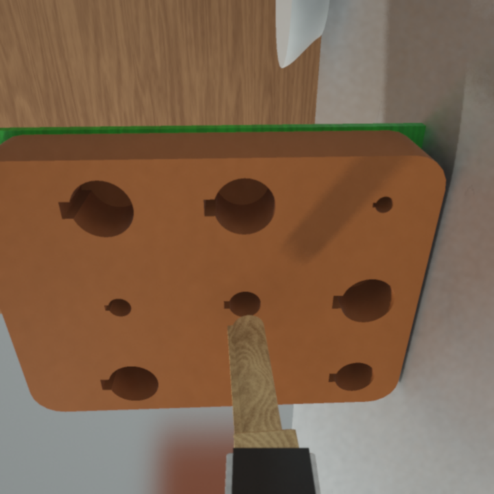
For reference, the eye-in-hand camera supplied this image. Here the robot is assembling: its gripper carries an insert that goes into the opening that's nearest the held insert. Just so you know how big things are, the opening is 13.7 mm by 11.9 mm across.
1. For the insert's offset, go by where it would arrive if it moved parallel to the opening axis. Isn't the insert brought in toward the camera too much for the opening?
No

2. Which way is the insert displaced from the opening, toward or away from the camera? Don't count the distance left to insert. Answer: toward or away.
away

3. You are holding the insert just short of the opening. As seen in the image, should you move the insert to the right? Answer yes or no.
No

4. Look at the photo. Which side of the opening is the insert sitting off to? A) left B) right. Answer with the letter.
B

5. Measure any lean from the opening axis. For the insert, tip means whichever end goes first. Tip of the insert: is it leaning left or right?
Left.

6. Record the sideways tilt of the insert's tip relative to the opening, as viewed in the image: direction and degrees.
Left, 2°

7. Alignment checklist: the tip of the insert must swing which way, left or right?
right
